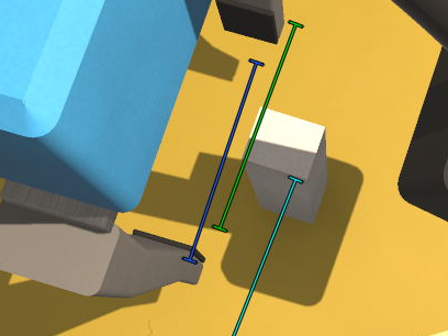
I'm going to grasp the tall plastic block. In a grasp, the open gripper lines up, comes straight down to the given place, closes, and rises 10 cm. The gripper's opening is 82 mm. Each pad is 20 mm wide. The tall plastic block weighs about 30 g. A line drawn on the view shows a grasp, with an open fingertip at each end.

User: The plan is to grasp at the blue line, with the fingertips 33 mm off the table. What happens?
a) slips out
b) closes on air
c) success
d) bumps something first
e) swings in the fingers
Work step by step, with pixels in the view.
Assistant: Open fingertips: (189, 260) and (256, 62)
Way in: clear.
Between the pads: nothing. They close 4 mm to the side of it.
Answer: b
